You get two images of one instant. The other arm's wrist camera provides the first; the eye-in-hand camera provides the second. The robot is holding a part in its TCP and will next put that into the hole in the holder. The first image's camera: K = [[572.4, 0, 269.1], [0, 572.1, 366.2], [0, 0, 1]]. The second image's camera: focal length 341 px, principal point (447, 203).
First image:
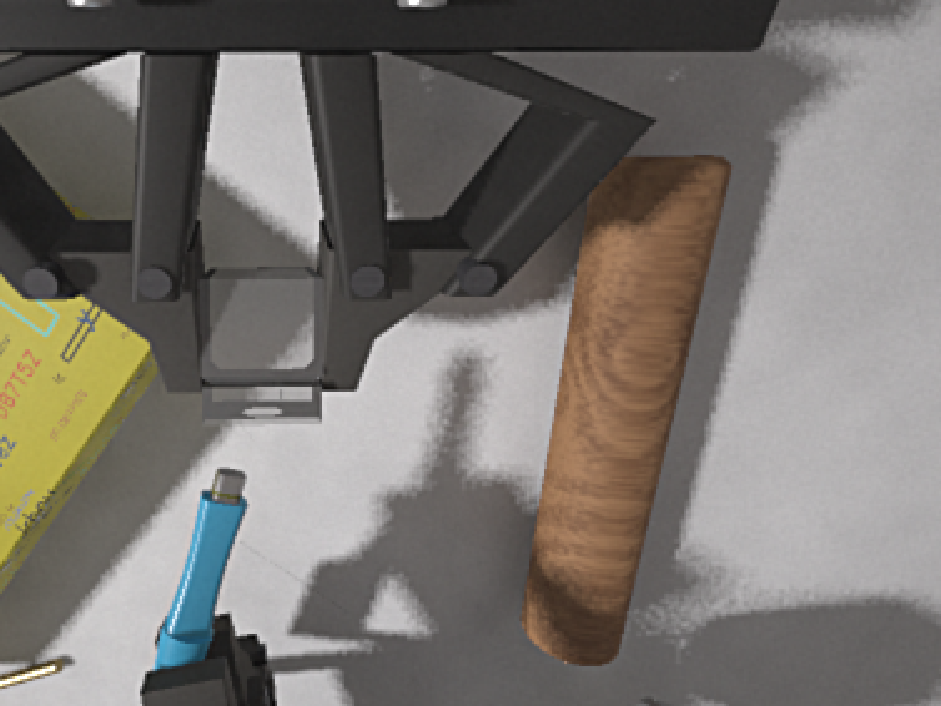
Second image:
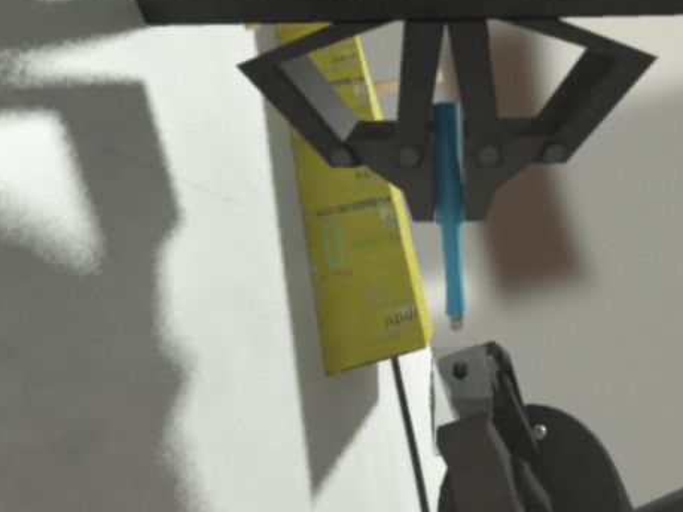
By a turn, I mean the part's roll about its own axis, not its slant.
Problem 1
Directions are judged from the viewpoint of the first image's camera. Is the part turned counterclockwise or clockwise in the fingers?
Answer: counterclockwise
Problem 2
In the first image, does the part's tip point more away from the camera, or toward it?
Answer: toward
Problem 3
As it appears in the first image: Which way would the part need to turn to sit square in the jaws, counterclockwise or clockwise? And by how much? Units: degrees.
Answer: clockwise, 13°
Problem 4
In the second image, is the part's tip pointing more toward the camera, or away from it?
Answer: away
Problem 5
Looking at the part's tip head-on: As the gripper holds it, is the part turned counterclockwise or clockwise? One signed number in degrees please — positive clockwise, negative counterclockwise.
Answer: -13
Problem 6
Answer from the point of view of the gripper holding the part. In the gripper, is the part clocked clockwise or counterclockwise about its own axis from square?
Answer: clockwise
